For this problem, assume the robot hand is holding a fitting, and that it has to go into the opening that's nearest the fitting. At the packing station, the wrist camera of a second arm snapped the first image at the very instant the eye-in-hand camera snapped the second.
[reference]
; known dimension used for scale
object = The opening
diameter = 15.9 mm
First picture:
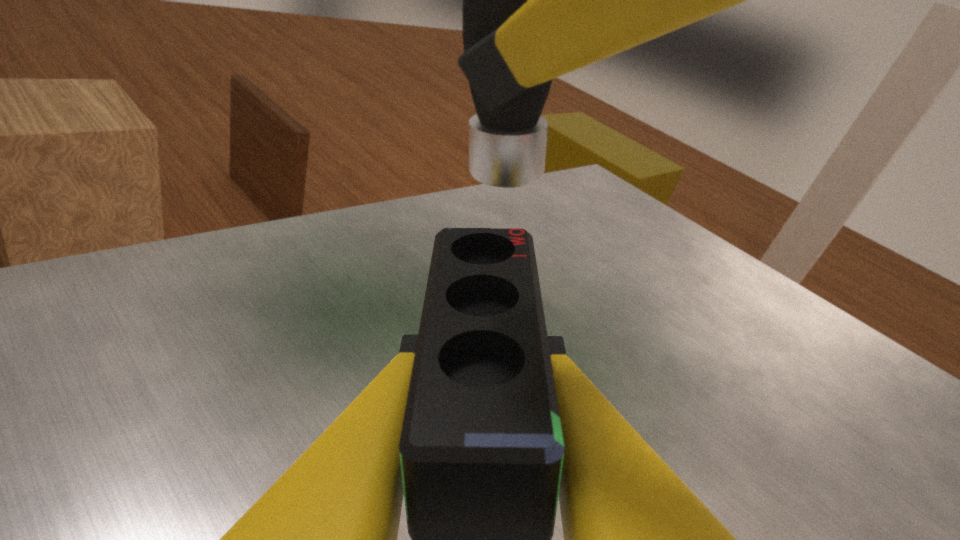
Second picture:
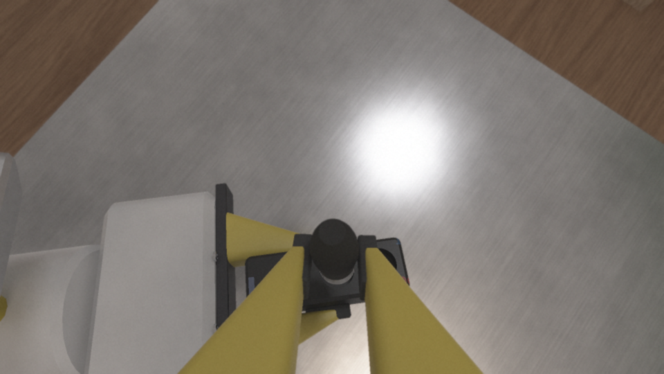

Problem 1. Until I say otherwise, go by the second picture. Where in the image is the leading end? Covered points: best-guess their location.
(336,266)

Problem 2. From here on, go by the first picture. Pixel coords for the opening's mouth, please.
(482,294)

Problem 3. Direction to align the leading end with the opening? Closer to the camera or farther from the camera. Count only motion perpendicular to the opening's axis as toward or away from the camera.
Farther

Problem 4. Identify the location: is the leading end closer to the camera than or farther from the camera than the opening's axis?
Closer

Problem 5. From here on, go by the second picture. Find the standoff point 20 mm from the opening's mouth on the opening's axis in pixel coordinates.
(337,260)

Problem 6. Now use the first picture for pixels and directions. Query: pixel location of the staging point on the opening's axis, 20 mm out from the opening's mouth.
(483,209)

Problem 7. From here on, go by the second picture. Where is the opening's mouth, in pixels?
(336,270)

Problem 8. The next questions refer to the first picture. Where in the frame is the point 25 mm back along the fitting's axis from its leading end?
(511,26)

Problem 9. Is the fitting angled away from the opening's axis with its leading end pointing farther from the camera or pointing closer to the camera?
Farther

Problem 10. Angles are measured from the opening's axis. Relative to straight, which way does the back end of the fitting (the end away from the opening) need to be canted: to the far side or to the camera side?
Far side

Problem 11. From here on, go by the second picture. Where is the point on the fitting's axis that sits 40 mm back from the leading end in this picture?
(332,236)

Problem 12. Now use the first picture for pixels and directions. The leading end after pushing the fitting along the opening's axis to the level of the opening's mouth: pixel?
(502,296)

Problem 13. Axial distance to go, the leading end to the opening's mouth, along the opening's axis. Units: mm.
28.2 mm

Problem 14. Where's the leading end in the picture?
(506,172)

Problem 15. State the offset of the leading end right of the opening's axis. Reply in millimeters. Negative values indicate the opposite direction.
4.3

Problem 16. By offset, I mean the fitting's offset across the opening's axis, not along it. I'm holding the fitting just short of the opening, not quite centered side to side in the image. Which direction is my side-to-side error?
Rightward.

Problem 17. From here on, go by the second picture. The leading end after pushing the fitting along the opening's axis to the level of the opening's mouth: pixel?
(336,280)
